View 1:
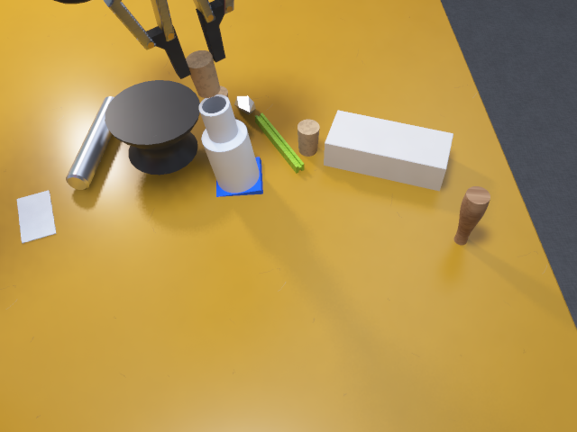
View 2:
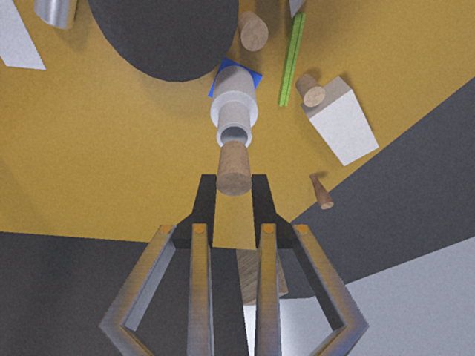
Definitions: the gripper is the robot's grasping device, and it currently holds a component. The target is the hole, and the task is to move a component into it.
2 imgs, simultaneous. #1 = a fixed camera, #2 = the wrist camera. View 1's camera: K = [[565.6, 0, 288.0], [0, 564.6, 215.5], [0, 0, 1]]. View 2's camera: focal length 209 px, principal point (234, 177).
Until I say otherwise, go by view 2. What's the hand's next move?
It's lined up and straight, so guide it straight in.
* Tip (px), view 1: (209, 90)
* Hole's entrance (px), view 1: (214, 104)
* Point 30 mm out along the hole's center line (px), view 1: (204, 75)
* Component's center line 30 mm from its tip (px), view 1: (198, 59)
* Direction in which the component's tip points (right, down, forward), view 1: [0.15, 0.59, 0.80]
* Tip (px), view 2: (234, 151)
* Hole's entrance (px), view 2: (234, 138)
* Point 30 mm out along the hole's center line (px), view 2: (234, 166)
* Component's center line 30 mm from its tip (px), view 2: (234, 184)
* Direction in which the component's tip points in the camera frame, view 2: [0.00, -0.73, 0.69]
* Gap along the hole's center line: 15.2 mm
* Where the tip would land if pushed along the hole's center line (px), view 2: (234, 138)
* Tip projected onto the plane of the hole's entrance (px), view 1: (214, 104)

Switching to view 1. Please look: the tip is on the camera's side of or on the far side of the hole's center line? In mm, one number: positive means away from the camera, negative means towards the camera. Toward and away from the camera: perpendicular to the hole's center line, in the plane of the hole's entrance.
0.1
